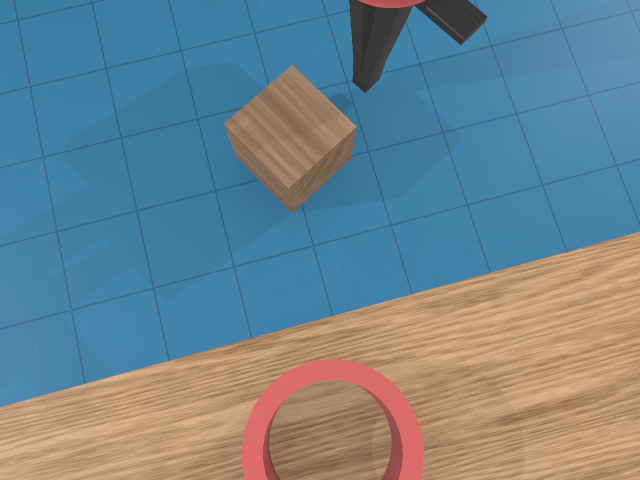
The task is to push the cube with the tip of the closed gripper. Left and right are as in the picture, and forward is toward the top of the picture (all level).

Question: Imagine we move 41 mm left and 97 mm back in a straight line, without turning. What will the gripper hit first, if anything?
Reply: The cube
